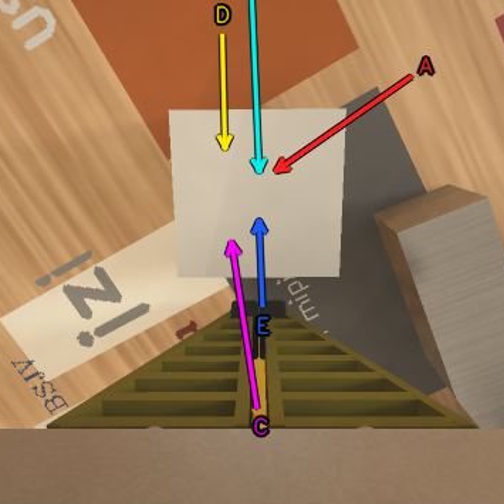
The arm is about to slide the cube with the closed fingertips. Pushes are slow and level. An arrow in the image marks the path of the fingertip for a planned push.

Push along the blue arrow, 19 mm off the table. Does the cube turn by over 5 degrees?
No.

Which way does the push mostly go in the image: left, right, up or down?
up
